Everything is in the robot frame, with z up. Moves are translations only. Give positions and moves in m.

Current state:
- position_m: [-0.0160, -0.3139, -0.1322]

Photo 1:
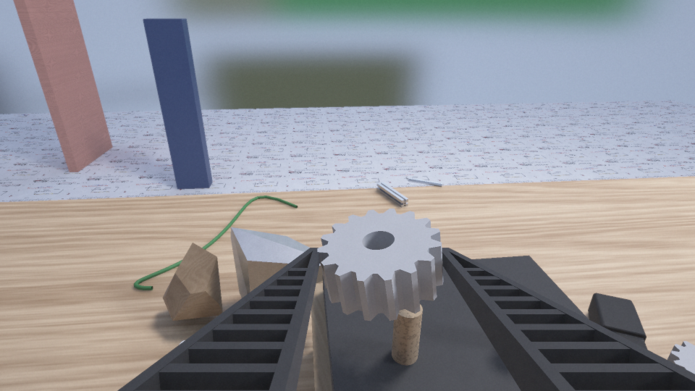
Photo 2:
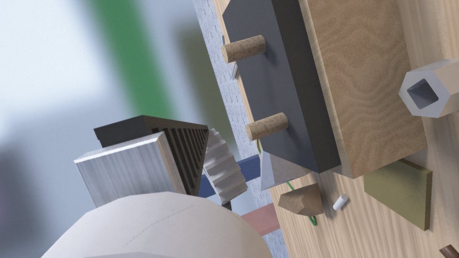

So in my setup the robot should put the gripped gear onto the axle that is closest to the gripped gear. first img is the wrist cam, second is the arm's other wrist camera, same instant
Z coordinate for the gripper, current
-0.1322 m
